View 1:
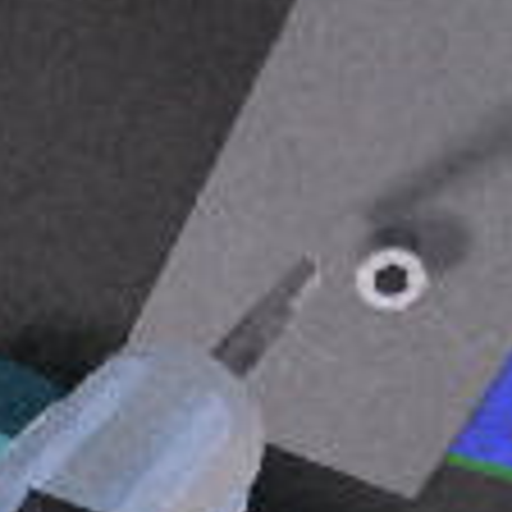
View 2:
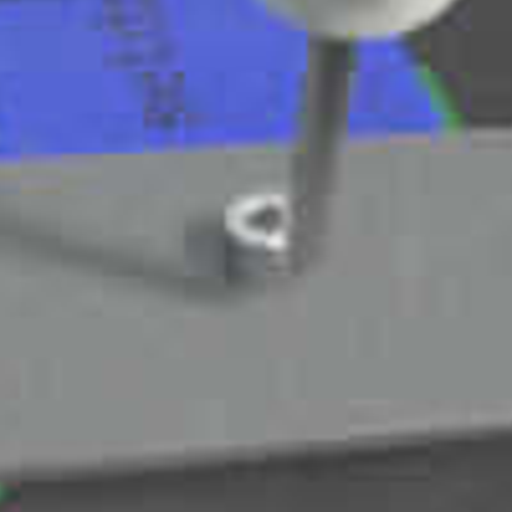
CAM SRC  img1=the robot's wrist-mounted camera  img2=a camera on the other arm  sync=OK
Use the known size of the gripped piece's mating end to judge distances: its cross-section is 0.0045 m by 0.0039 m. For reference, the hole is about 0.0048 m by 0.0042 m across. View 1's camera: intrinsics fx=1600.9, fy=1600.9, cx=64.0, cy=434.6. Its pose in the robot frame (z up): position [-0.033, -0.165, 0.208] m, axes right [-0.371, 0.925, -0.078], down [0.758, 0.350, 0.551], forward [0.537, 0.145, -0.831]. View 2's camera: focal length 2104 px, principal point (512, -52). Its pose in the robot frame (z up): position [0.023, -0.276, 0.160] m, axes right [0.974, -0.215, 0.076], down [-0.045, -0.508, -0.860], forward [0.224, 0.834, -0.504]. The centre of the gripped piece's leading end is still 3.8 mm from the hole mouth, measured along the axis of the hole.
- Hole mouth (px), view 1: (392, 281)
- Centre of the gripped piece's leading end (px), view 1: (305, 274)
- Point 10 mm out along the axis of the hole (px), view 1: (399, 320)
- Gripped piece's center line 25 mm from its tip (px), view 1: (242, 347)
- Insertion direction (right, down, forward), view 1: [0.08, -0.55, 0.83]
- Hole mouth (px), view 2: (266, 216)
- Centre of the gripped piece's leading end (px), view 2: (301, 255)
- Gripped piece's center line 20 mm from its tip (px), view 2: (319, 140)
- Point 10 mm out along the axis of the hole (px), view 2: (268, 137)
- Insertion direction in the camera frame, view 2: [-0.08, 0.86, 0.50]
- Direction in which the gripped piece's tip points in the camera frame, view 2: [-0.16, 0.63, 0.76]
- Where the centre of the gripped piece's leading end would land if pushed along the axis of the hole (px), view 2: (300, 286)
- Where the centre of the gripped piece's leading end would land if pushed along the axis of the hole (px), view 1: (303, 260)
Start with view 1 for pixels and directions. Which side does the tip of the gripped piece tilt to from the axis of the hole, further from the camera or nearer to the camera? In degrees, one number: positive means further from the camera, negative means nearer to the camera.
+11
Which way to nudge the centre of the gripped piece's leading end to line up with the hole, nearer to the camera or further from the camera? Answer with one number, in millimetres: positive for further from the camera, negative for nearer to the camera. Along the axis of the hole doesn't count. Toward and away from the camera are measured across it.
+4.9
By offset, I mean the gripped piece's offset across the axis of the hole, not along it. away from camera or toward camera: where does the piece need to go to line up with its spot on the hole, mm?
away from camera, 4.9 mm
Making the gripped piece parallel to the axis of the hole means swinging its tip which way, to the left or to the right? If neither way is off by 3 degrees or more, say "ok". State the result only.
Left
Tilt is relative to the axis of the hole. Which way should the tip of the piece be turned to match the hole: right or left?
Left
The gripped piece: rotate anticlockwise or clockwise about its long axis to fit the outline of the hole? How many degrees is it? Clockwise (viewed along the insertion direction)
Hard to tell from this view: somewhere between 12 degrees clockwise and 20 degrees anticlockwise. I'd look again from closer, or from another side.
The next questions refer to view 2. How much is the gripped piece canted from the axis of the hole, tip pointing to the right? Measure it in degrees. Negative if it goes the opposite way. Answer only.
-4
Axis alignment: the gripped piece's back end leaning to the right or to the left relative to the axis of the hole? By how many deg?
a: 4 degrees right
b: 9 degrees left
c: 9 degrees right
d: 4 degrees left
a
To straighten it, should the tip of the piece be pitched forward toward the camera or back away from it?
The tip should be pitched forward toward the camera.
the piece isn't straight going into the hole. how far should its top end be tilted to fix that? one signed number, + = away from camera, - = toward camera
+20°
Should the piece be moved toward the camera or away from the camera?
away from the camera
